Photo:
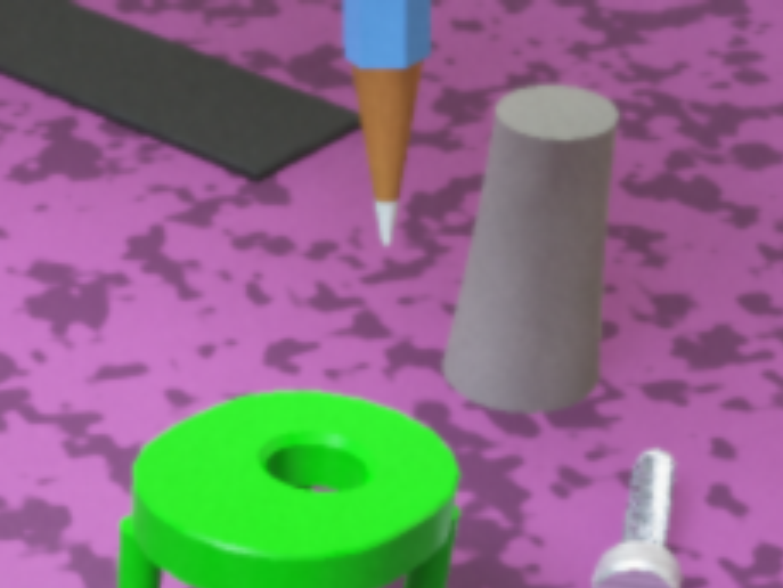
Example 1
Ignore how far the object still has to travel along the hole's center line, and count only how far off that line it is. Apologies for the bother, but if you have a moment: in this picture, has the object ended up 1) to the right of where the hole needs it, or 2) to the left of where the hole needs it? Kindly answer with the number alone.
1

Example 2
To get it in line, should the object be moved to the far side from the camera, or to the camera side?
To the camera side, 9.4 mm.

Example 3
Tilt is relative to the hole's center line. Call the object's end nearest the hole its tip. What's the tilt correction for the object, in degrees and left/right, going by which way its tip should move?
7.8° left

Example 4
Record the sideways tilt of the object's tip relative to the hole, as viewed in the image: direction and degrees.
Right, 7.8°

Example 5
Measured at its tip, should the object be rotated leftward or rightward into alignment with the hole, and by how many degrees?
Leftward, 7.8°
